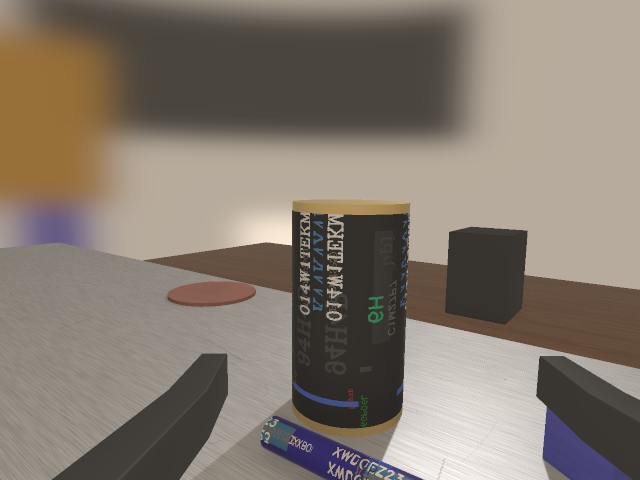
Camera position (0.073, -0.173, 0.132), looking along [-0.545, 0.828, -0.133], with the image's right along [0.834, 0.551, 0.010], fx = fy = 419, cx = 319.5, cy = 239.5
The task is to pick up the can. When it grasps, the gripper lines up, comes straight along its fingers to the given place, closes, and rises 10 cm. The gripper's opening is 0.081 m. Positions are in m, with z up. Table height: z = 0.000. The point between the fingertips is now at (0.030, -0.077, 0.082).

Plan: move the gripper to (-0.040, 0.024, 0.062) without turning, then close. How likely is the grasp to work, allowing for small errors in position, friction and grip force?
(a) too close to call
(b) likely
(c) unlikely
a

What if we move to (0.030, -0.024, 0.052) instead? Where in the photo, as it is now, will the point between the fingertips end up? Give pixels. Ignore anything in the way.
(439, 400)

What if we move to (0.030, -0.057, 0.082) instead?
(411, 351)

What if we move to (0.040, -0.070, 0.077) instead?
(428, 395)
